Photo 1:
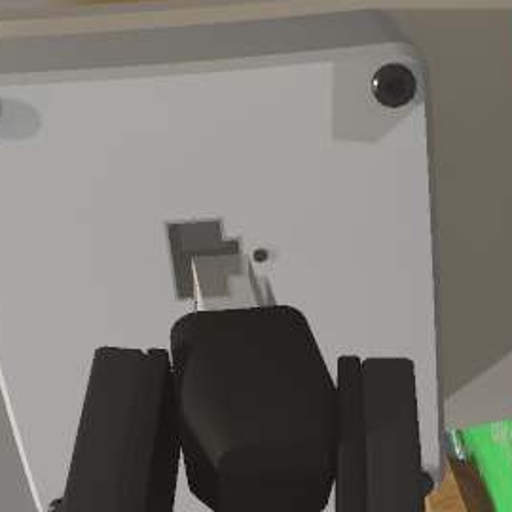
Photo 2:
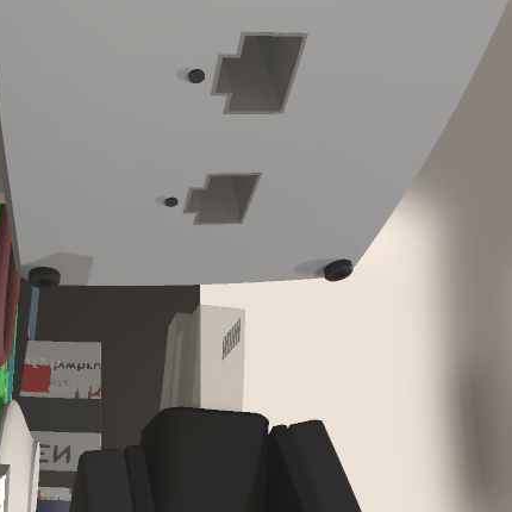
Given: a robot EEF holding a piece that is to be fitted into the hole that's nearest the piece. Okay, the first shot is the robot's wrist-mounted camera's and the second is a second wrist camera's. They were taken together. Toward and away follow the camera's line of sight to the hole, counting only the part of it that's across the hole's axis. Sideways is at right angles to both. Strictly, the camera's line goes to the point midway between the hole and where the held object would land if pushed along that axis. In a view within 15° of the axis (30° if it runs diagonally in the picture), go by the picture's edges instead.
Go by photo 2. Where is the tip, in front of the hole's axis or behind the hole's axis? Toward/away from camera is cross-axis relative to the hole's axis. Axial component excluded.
behind
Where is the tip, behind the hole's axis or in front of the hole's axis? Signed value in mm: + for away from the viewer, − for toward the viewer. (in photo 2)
3.6
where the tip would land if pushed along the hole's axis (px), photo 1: [220, 229]
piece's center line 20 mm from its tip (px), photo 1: [246, 389]
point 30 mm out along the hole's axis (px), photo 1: [194, 383]
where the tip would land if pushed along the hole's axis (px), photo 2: [198, 217]
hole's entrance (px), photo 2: [226, 200]
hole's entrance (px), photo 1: [198, 260]
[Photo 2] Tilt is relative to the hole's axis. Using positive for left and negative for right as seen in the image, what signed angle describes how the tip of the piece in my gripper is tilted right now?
-7°
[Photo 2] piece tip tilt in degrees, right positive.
7
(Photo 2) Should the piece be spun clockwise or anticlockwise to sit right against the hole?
anticlockwise
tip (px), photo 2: [209, 323]
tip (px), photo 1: [221, 295]
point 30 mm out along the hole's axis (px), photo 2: [251, 388]
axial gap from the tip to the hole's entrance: 18.3 mm
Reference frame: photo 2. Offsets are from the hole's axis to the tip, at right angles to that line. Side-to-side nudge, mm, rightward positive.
4.8 mm
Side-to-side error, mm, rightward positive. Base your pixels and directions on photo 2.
-4.8 mm
